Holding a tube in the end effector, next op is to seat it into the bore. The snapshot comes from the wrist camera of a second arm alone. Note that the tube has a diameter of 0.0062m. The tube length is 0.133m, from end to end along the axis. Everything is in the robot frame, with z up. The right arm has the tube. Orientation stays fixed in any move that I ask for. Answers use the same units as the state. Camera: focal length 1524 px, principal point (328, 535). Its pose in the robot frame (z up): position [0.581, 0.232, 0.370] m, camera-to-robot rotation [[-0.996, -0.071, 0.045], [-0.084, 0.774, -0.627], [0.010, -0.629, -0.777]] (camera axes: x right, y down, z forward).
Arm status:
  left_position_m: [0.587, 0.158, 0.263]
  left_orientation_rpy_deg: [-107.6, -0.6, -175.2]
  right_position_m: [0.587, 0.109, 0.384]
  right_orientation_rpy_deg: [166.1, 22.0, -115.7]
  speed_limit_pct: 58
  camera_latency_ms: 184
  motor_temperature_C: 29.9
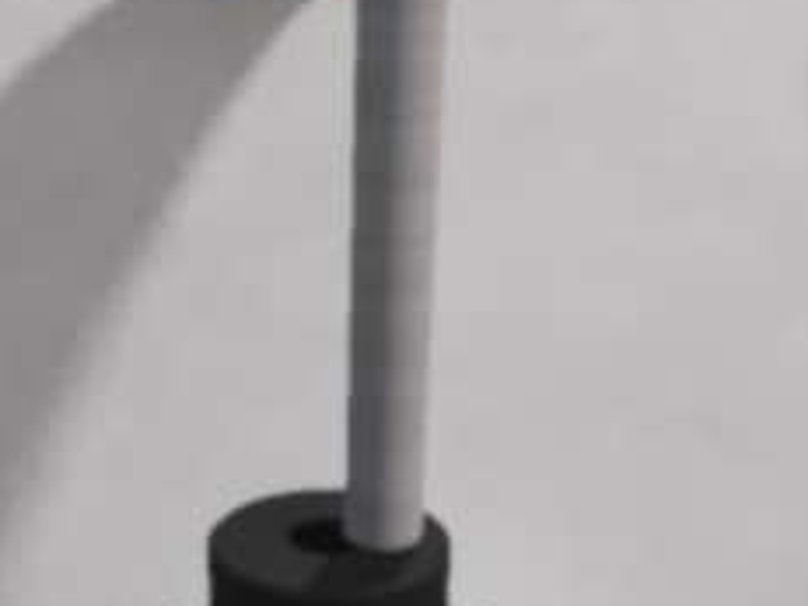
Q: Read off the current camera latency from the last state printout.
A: 184 ms
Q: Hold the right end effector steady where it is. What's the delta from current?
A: [0.000, 0.000, 0.000]
